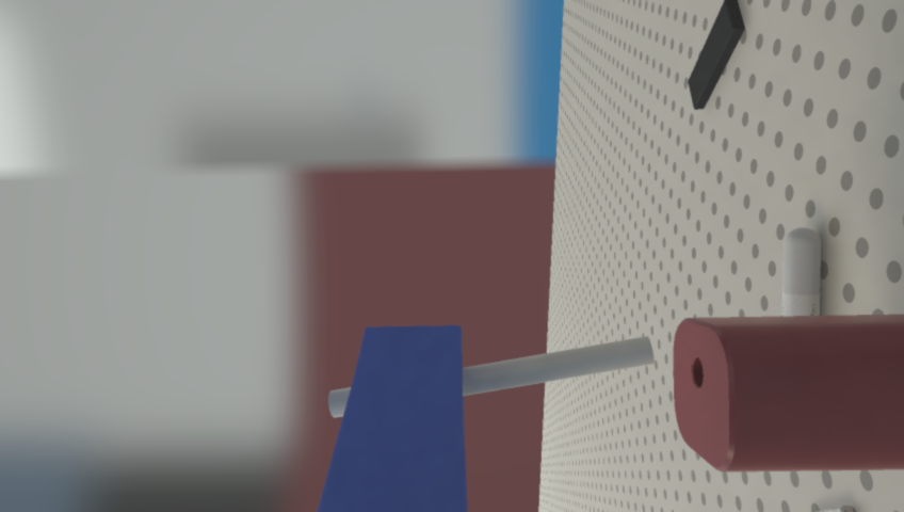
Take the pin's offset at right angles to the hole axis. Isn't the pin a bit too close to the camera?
Yes

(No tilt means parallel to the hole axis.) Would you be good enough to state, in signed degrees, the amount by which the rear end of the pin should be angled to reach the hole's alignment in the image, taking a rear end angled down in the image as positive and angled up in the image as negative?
-9°

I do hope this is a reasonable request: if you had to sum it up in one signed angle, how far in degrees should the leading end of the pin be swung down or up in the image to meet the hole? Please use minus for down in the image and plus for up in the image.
-9°

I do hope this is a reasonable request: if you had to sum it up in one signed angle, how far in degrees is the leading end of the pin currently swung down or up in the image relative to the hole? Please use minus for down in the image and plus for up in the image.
+9°

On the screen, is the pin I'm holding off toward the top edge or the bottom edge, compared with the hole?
top

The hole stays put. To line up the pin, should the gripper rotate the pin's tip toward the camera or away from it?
Rotate the tip 8° away from the camera.

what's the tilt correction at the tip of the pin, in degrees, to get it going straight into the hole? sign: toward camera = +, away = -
-8°

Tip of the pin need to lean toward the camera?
No
